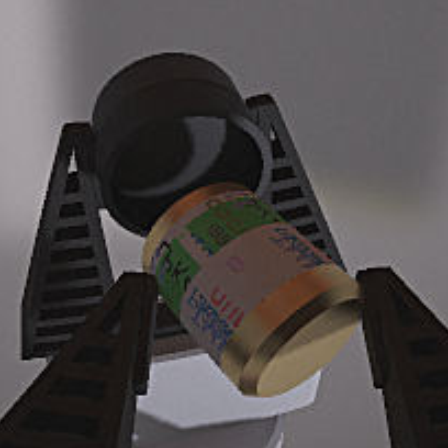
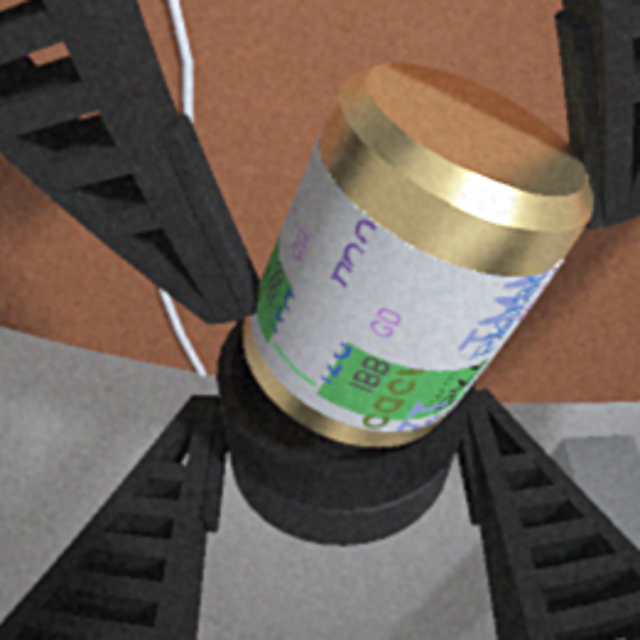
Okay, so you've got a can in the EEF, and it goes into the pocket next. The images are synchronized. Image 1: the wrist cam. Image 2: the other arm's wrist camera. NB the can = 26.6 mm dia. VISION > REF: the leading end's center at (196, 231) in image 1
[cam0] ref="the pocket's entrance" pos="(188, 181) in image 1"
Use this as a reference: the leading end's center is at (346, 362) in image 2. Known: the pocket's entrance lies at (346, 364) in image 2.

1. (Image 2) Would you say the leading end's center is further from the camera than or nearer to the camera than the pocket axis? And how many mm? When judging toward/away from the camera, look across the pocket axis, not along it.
6.6 mm nearer
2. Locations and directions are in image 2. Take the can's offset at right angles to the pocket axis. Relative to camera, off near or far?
Near
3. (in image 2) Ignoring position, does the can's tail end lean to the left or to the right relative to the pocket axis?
Right
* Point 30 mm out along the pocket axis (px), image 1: (231, 296)
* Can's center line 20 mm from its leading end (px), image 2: (417, 240)
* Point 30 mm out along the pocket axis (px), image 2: (356, 181)
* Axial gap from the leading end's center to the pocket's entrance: 7.9 mm
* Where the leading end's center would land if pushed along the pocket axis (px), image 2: (344, 401)
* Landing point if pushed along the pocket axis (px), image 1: (187, 204)
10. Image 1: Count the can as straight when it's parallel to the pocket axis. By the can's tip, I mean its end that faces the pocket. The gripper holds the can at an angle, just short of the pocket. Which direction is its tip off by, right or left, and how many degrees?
Left, 19 degrees
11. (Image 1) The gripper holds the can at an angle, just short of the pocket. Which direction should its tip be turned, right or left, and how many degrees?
Right, 19 degrees
